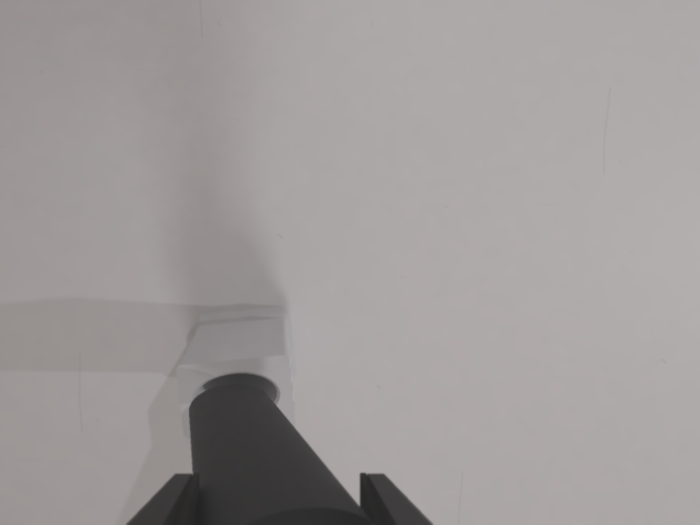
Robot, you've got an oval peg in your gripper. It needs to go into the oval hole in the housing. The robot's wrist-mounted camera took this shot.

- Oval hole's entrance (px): [236, 397]
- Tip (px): [230, 406]
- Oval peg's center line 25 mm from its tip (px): [241, 432]
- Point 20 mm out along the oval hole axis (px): [229, 431]
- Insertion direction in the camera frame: [-0.01, -0.09, 1.00]
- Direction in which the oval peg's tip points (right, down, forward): [-0.22, 0.16, 0.96]
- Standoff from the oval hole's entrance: 11 mm
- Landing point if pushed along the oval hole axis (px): [234, 389]
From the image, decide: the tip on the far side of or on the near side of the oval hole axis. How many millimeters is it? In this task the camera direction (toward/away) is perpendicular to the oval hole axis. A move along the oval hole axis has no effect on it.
3 mm to the near side
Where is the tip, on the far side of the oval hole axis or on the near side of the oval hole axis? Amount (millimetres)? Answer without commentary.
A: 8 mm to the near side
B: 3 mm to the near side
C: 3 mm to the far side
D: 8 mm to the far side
B
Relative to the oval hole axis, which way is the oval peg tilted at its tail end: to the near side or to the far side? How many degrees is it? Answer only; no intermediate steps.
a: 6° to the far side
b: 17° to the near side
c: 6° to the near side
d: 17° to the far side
b
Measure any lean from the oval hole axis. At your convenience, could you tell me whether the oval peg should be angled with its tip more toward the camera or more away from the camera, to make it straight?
Toward
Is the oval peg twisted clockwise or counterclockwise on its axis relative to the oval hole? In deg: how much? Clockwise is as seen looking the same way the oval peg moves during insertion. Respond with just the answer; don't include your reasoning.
6° clockwise
